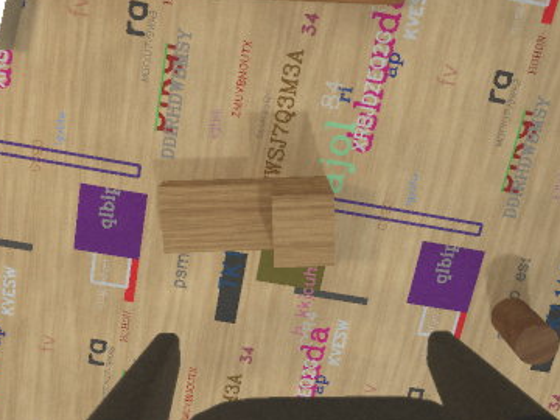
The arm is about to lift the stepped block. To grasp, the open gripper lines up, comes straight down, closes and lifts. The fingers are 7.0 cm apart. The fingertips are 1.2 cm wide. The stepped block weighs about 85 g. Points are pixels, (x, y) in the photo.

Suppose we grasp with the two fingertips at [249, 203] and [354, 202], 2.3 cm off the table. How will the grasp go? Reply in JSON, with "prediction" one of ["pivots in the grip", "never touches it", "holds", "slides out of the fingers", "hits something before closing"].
{"prediction": "holds"}
